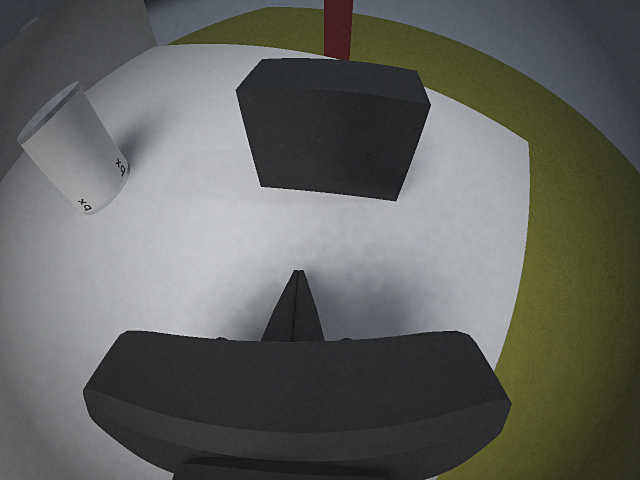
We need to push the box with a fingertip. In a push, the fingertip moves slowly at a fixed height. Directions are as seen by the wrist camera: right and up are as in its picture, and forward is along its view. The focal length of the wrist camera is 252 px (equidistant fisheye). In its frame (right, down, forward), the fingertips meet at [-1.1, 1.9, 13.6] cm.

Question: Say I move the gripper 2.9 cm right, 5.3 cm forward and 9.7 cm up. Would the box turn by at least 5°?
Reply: Yes

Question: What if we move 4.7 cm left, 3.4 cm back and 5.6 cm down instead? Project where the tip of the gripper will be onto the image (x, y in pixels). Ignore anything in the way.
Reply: [204, 389]
